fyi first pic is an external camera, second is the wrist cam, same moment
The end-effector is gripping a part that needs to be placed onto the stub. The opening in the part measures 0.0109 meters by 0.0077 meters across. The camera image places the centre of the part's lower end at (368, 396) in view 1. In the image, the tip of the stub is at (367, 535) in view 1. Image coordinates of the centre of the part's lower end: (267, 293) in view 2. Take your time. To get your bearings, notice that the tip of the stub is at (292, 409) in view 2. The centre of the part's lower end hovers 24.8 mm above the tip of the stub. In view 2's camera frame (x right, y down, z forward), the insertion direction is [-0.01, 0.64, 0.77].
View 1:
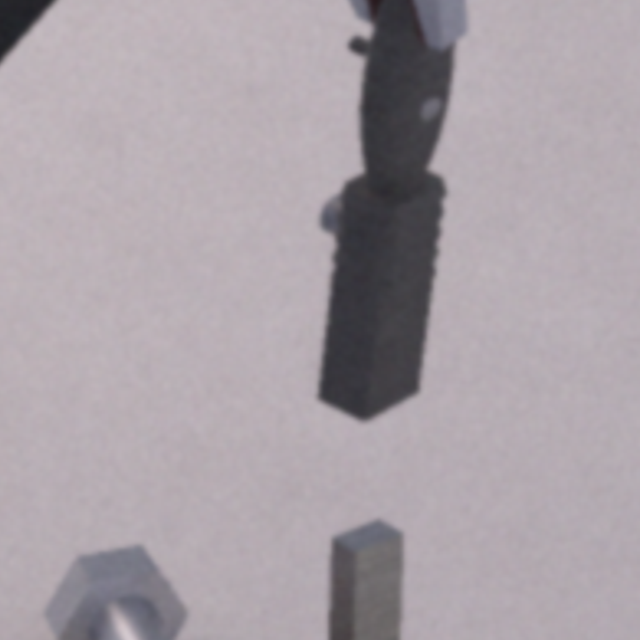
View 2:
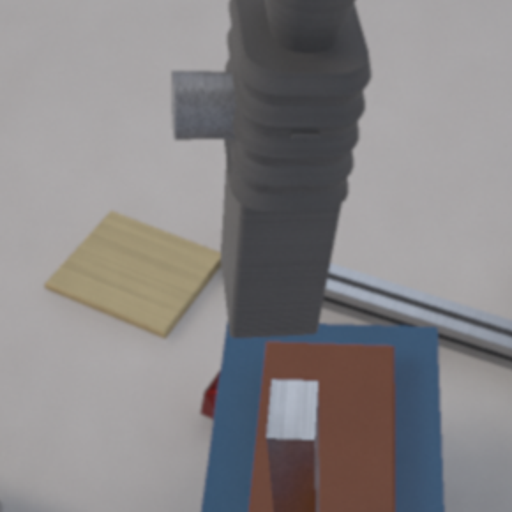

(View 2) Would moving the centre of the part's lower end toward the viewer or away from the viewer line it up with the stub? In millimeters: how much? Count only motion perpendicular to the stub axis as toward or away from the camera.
Toward, 1 mm

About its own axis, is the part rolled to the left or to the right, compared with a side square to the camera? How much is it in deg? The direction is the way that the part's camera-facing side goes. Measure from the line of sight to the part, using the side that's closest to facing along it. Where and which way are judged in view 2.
Right, 12°

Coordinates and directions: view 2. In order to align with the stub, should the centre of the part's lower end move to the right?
Yes

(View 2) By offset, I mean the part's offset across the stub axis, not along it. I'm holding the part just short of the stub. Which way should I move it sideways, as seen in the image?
Right.

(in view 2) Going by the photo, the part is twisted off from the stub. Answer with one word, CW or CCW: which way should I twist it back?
CW

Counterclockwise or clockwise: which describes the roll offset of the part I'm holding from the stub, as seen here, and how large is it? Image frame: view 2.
Counterclockwise, 11°.
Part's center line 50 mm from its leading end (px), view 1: (400, 135)
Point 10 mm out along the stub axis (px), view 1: (369, 482)
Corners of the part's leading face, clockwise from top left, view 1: (314, 399), (371, 369), (421, 393), (364, 424)
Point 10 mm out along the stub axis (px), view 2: (290, 369)
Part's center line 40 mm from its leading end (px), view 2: (299, 30)
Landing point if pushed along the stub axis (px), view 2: (275, 401)
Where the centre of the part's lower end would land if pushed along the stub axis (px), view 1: (364, 527)
